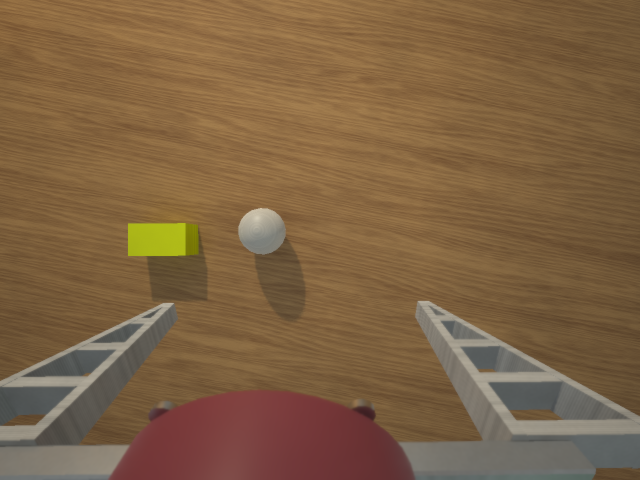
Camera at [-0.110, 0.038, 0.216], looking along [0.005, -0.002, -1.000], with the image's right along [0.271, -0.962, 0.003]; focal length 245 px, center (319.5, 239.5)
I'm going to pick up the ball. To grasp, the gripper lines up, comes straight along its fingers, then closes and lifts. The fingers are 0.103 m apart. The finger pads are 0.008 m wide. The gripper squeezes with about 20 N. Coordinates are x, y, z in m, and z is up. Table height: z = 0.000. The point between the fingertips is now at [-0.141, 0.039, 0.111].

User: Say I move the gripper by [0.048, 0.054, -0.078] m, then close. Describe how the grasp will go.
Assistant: The fingers miss it, and close on air.
